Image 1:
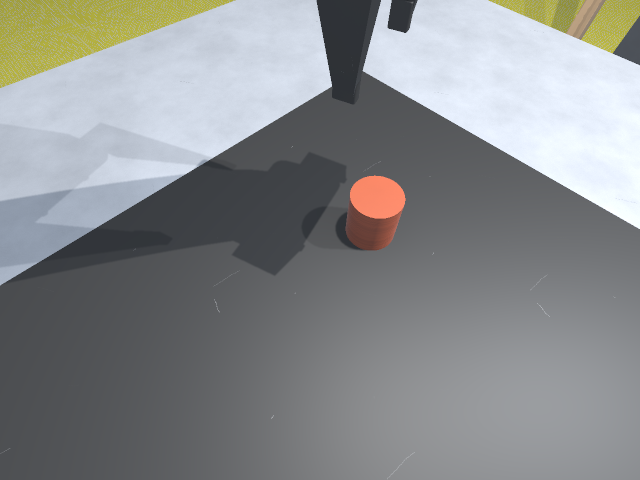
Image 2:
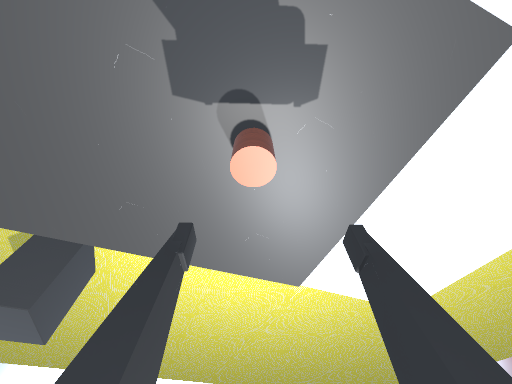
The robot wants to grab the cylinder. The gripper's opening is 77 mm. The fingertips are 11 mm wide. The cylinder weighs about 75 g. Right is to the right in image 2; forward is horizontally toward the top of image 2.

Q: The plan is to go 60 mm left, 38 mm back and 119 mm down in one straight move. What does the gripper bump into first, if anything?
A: The cylinder
